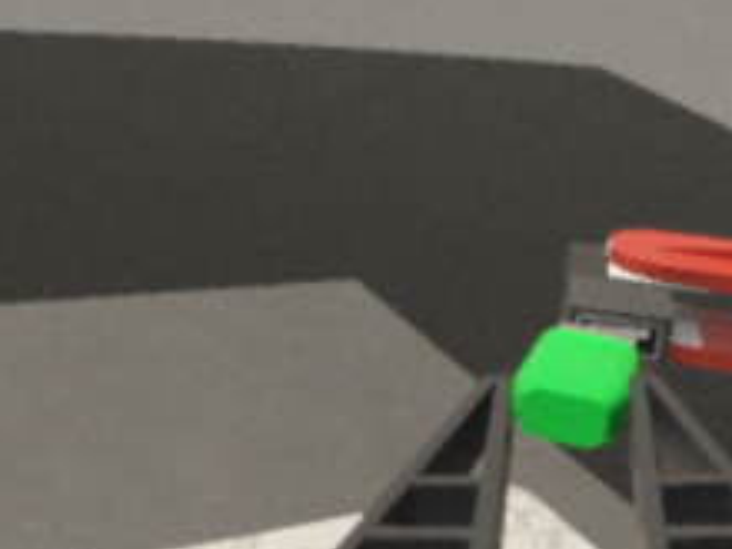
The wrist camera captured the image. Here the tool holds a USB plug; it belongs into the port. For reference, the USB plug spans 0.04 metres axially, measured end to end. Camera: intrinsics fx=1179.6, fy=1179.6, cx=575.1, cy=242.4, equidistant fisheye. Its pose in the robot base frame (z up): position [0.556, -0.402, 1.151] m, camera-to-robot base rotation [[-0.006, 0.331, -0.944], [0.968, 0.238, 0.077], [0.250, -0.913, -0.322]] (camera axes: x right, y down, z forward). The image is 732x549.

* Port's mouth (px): [617, 337]
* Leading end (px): [596, 342]
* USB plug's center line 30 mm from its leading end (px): [572, 395]
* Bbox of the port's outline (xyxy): [576, 317, 658, 356]
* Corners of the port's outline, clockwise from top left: [580, 317], [658, 328], [653, 356], [576, 346]
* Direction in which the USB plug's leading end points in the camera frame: [0.12, -0.15, 0.98]
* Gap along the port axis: 3.0 mm
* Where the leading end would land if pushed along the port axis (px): [596, 335]
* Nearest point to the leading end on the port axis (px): [618, 344]

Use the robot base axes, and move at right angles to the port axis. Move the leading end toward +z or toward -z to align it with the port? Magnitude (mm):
+z, 0.5 mm

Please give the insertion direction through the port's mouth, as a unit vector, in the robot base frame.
[-1.00, 0.00, -0.04]

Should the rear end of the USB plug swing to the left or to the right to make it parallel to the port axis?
Right

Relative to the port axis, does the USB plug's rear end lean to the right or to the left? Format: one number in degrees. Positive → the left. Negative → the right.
6

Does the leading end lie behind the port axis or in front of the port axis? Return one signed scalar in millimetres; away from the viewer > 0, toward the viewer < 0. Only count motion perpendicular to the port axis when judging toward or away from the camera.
-0.6

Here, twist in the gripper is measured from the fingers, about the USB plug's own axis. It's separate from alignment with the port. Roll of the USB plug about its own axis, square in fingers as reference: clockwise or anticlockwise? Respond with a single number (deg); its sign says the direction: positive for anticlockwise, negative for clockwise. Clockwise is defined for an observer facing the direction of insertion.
-11

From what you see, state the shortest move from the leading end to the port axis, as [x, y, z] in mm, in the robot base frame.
[0.0, 3.3, 0.5]

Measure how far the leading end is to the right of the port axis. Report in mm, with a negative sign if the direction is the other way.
-3.3

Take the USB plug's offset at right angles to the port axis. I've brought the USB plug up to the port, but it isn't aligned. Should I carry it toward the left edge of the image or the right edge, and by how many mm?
The right edge, 3.3 mm

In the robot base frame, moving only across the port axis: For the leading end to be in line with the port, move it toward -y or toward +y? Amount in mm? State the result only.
+y, 3.3 mm

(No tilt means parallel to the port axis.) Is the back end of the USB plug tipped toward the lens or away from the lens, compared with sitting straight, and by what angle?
Toward the lens, 9°
